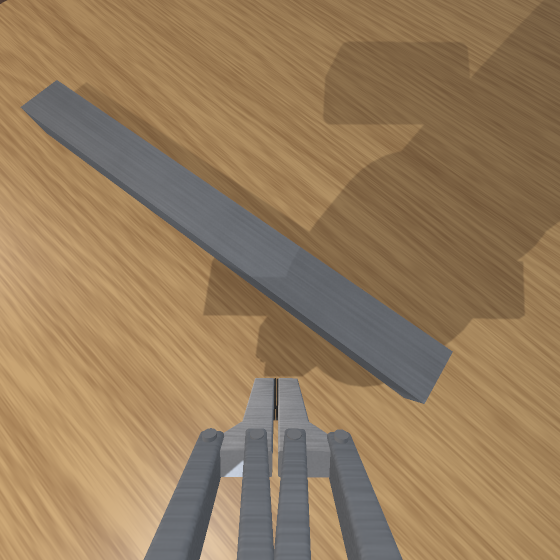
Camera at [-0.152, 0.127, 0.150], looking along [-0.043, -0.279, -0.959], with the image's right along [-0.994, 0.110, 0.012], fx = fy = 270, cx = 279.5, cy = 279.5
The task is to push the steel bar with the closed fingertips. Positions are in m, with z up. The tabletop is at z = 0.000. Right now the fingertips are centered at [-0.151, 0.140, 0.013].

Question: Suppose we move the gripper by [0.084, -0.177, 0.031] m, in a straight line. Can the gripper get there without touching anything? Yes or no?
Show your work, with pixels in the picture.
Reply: Path of the gripper's tip: [276, 387] to [84, 59]
Height above the table: 0.013 m to 0.043 m
Nothing is in the way.
Answer: Yes
